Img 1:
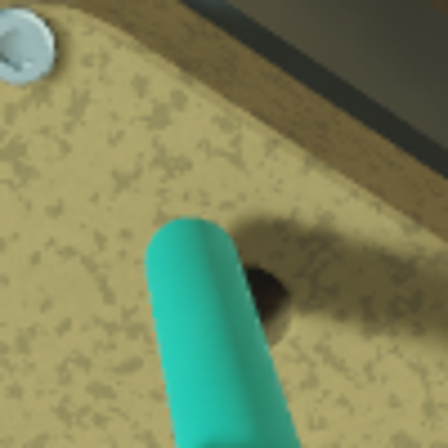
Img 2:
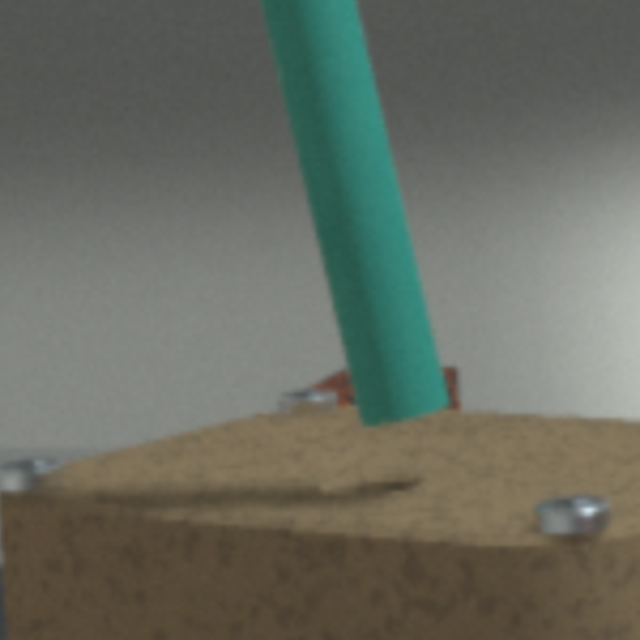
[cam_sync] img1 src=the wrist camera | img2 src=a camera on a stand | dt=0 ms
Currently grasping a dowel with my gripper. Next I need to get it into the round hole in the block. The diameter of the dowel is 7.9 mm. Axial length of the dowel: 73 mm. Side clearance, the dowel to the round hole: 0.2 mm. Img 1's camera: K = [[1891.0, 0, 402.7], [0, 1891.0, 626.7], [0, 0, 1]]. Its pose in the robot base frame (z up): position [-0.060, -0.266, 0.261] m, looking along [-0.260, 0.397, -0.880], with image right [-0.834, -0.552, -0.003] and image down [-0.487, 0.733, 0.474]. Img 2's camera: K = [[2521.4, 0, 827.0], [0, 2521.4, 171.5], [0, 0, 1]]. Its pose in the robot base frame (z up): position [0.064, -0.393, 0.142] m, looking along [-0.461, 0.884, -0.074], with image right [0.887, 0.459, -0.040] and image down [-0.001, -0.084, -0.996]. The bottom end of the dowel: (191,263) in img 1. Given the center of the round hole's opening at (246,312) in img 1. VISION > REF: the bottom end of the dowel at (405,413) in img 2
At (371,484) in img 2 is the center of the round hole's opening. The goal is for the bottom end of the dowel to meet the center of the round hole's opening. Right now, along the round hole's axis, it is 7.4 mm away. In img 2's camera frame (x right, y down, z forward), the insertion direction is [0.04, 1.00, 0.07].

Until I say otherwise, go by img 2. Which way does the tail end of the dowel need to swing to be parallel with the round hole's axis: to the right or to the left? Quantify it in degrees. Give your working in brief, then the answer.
Tip at (405,413)
30 mm back along its center line: (326,81)
If it were straight, that would be at (387,73)
The difference has a component of 60.9 px to the left
At about 11.67 px/mm, that's 60.9 / 11.67 = 5.2 mm
Its tail end leans asin(5.2 / 30) = 10° that way, so its tip points to the right
Final answer: right, 10°

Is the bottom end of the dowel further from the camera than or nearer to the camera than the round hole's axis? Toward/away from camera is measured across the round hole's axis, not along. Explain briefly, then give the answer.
Img 2: tip at (405,413), round hole at (371,484)
Img 1: tip at (191,263), round hole at (246,312)
Let g be the gap along the axis, d the offset away from img 2's camera, and s the offset to the right in img 2
s ≈ 3.3 mm
In img 2 it looks 6.0 mm out along the axis: 0.98 g + 0.19 d = 6.0
In img 1 it looks -2.9 mm out along the axis: 0.33 g + 0.89 d + 0.31 s = -2.9
Solving: g = 7.5 mm, d = -7.2 mm
Final answer: nearer

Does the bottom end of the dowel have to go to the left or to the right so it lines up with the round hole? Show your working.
Tip at (405,413), round hole at (371,484)
Gap along the axis ≈ 7.4 mm
Pushed straight in, it lands at (409,496)
Its miss has a component of 37.2 px to the right
Scale that way ≈ 11.33 px/mm
Offset = 37.2 / 11.33 = 3.3 mm
Final answer: left
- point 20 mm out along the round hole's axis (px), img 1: (227,393)
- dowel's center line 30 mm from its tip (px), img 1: (222,384)
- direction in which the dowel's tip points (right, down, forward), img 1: [-0.17, -0.46, 0.87]
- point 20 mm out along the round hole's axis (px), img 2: (360,265)
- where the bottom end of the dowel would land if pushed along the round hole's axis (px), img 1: (199,237)

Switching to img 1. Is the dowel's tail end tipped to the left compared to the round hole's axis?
no

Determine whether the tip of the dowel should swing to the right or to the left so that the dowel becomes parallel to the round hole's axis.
right
